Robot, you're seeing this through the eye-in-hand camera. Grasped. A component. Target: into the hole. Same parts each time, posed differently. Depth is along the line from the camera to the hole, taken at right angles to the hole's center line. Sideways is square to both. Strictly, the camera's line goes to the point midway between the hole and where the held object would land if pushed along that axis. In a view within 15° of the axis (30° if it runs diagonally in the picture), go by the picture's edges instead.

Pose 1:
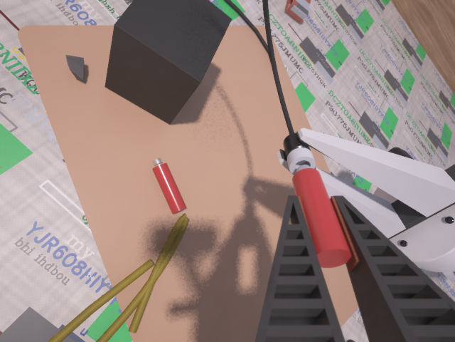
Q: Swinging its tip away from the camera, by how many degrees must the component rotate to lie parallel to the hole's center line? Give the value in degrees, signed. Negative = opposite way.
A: 0
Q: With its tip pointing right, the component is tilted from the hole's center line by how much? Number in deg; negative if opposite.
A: 0
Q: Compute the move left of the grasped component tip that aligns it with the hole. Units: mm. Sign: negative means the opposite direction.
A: 0

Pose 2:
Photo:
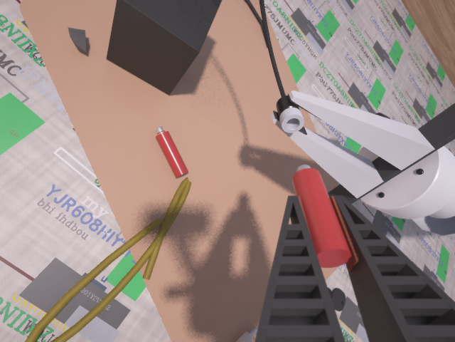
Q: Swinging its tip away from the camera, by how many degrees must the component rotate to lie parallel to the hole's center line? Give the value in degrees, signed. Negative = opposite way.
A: -5
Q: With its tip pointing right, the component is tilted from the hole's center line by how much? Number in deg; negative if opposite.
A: 0
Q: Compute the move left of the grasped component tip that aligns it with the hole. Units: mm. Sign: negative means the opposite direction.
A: -2
